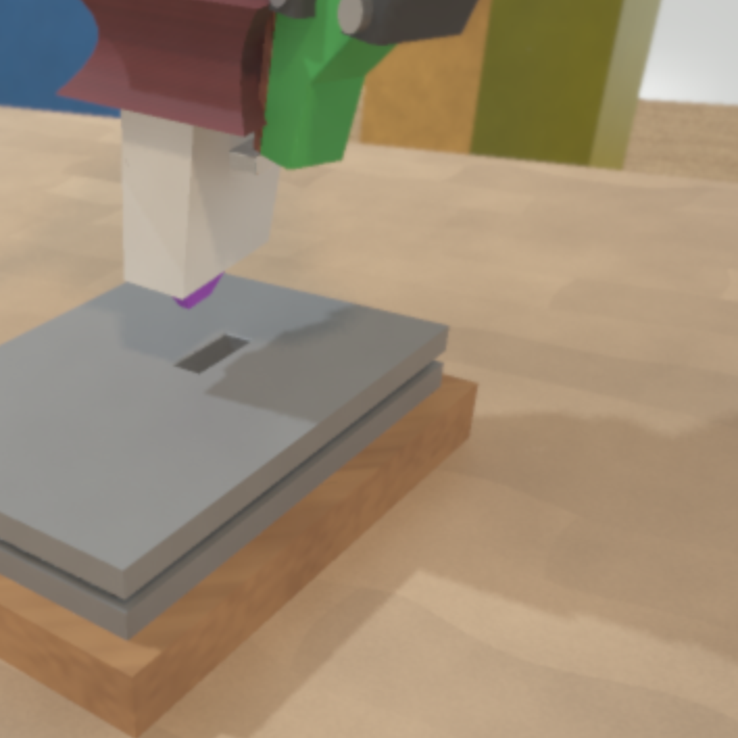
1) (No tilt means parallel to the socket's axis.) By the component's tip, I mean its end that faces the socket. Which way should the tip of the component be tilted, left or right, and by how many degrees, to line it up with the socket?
Right, 5 degrees

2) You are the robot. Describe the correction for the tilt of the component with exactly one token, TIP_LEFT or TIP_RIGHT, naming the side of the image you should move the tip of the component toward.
TIP_RIGHT

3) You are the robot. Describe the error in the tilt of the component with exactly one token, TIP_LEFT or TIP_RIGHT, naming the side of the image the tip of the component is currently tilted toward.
TIP_LEFT

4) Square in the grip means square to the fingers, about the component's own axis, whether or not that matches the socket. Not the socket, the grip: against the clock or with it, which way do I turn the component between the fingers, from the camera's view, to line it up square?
with

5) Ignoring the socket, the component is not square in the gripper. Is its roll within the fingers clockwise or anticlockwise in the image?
Anticlockwise

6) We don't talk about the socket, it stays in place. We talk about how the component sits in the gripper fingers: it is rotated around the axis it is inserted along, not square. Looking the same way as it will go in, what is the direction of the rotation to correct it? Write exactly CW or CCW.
CW

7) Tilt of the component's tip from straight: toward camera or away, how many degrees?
Away, 4°

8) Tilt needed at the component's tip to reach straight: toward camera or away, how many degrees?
Toward, 4°

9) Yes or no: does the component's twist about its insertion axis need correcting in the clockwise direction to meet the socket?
Yes

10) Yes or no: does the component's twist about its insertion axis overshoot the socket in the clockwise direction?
No

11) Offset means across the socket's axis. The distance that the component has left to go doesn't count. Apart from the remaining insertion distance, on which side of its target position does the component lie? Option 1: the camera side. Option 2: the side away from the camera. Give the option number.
1

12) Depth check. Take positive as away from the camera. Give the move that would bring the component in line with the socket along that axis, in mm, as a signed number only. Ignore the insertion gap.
+2

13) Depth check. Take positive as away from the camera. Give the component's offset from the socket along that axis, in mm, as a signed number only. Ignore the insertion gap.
-2

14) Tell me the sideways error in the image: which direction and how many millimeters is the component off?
Left, 3 mm
